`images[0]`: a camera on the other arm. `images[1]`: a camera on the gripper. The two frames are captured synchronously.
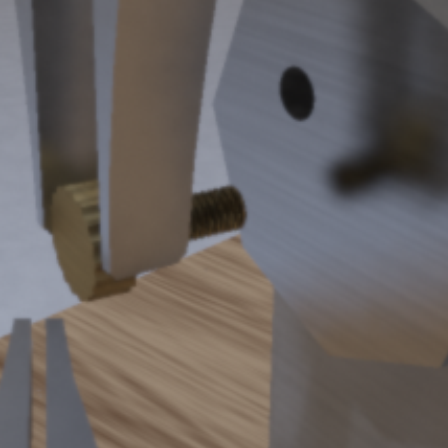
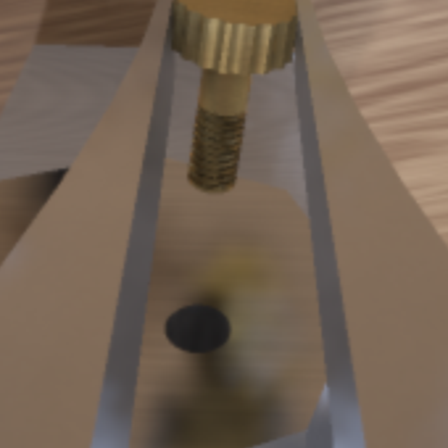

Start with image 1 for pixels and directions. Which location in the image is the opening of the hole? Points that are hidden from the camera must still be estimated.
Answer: (296, 93)

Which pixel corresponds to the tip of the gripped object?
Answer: (235, 207)

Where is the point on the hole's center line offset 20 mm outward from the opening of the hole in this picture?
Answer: (197, 114)

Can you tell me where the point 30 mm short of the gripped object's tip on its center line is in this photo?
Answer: (73, 244)

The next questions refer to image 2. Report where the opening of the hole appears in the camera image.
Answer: (197, 328)

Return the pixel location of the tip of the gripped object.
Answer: (211, 180)

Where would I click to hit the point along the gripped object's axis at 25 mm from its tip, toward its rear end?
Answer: (233, 32)

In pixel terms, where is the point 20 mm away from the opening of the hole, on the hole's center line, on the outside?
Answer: (202, 202)

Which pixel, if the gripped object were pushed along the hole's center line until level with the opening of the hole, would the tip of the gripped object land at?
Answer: (208, 244)

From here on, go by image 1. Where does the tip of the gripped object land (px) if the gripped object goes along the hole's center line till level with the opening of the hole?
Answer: (289, 193)

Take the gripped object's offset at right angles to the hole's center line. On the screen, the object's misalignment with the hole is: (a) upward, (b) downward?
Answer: (b) downward

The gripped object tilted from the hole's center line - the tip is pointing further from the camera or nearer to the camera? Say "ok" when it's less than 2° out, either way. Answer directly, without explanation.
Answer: Nearer

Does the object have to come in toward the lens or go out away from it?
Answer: in

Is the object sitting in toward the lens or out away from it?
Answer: out

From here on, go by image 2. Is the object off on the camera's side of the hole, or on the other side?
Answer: the other side
